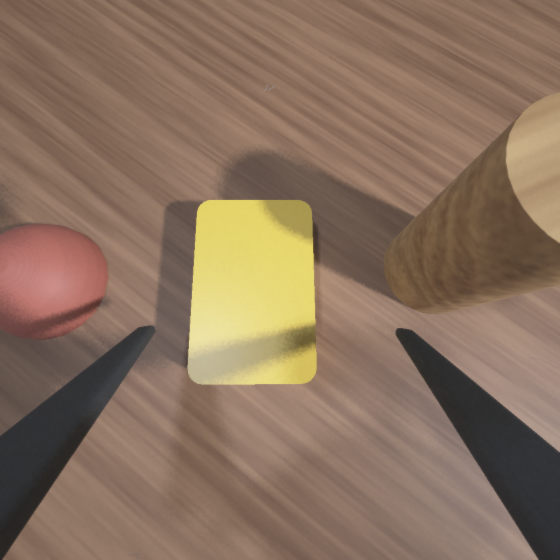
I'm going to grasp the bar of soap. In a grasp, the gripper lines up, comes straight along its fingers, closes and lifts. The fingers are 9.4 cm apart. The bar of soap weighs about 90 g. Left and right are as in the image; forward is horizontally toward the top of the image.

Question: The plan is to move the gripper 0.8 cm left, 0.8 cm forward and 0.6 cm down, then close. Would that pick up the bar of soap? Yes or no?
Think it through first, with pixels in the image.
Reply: Open fingertips: (142, 310) and (369, 312)
Their height above the table: 3.3 cm
Way in: clear.
Between the pads: nothing. They close 0.9 cm short of it.
Answer: No

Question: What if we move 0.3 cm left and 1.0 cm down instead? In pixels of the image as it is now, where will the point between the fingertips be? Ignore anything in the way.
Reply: (269, 332)

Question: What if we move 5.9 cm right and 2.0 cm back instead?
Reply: (431, 385)
